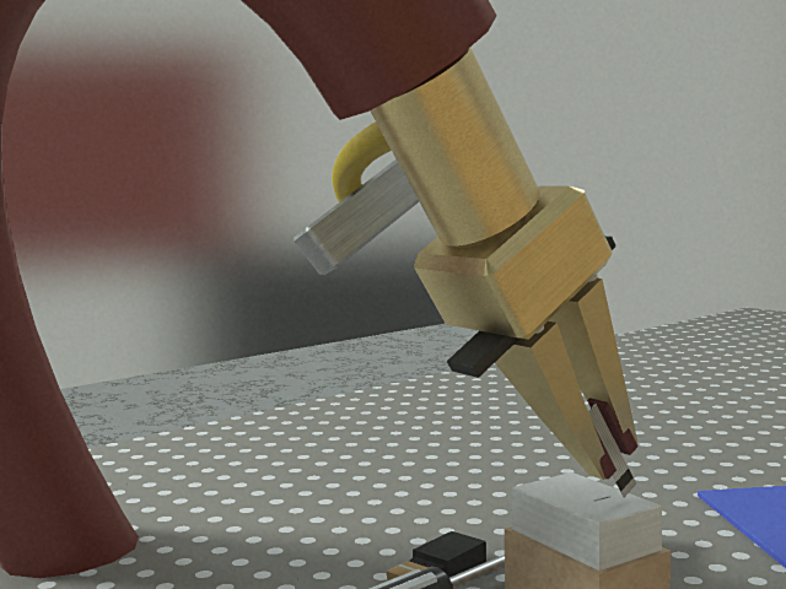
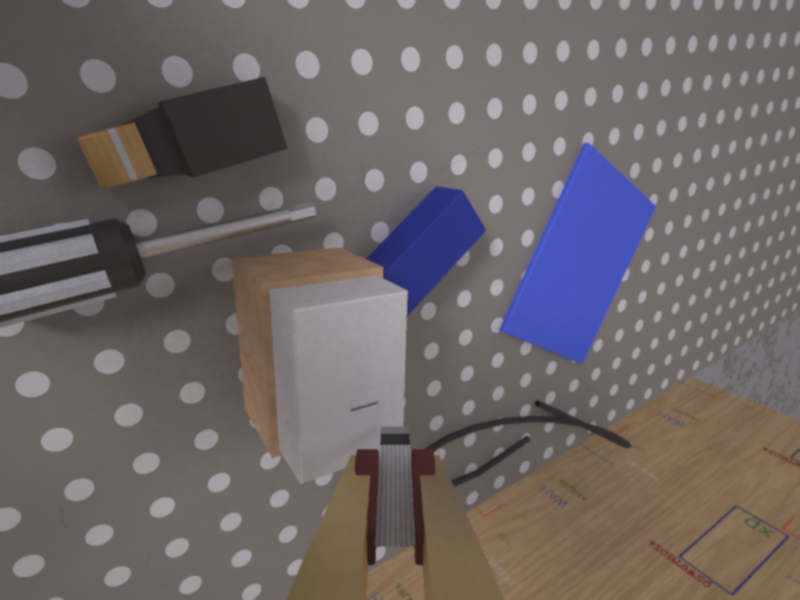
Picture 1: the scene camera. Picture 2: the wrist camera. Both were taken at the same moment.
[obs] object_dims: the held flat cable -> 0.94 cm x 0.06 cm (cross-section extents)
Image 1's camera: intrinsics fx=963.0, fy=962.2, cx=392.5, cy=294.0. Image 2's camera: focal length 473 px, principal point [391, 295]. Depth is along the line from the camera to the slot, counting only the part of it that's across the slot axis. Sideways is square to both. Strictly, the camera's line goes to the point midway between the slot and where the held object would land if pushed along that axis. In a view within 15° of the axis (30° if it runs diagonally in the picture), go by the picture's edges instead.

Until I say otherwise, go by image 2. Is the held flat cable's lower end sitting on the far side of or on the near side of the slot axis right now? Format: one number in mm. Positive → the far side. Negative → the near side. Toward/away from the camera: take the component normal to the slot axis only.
12.3

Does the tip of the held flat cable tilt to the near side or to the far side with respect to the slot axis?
far side

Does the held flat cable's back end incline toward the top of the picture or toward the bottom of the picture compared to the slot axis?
down

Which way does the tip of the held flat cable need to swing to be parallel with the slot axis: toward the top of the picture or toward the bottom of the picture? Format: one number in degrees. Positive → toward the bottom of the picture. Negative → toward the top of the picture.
24.1
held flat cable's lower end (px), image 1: [630, 490]
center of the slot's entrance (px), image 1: [602, 498]
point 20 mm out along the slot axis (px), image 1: [602, 456]
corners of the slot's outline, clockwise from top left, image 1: [593, 500], [609, 495], [611, 496], [595, 501]
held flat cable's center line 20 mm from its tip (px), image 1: [613, 458]
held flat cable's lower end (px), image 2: [395, 427]
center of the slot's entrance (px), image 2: [364, 407]
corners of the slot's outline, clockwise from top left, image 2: [351, 409], [378, 401], [378, 404], [351, 412]
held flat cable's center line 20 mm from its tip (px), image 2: [395, 466]
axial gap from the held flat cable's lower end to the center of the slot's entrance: 4.1 mm
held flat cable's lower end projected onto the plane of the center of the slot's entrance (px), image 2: [388, 421]
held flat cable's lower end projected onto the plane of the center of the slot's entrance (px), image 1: [629, 499]
